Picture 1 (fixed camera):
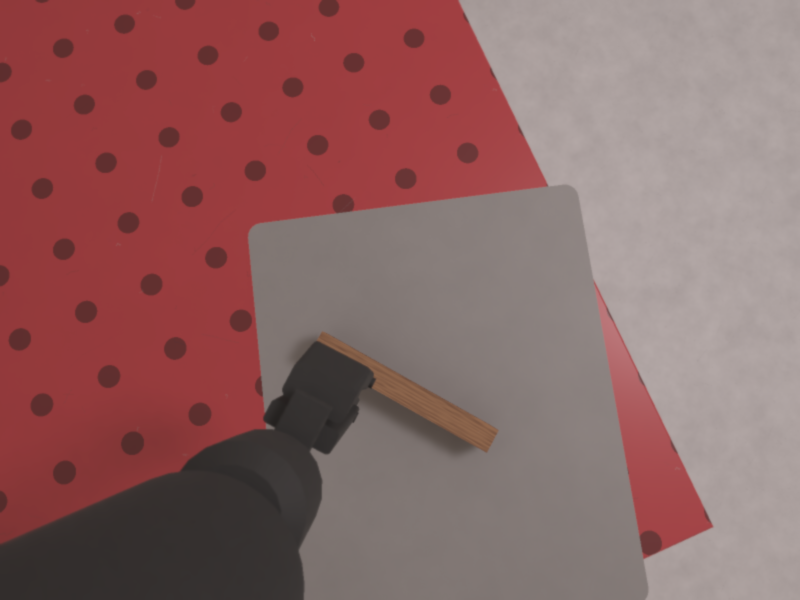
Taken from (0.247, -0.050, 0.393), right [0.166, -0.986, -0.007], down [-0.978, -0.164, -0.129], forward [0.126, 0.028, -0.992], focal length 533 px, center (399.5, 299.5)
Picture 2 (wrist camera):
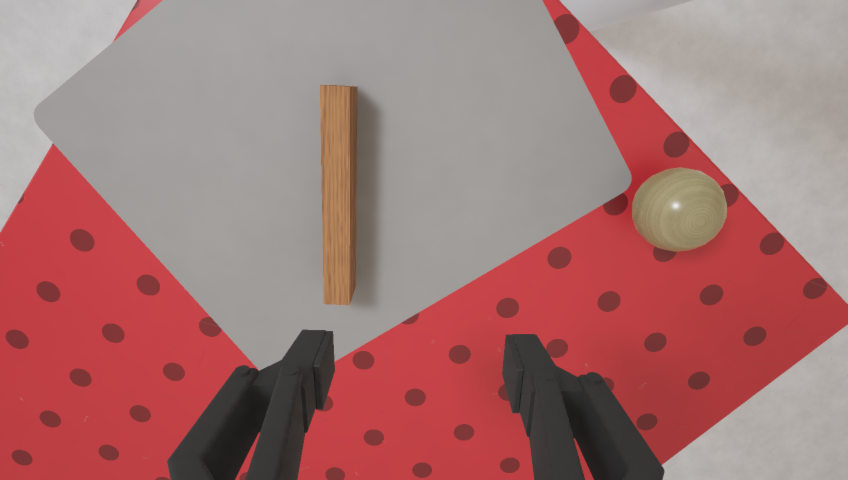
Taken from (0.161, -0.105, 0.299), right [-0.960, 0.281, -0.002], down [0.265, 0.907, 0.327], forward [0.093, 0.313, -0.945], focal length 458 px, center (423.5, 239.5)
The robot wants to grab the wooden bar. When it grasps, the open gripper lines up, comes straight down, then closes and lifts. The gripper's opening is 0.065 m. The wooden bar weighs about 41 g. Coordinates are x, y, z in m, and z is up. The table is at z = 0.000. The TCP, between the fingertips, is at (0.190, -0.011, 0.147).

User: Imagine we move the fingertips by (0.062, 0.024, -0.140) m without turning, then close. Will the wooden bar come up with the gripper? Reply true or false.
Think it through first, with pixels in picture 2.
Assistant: Open fingertips: (300, 289) and (393, 290)
Their height above the table: 0.007 m
Way in: clear.
The fingers overlap it by 0.023 m from their tips.
Width at the pads: 0.016 m
Once gripped, the pads press on it head-on.
Weight: about 41 g
Center of mass: (340, 198), 0.065 m horizontally from the middle of where it's gripped
The pads can hold that.
Answer: true
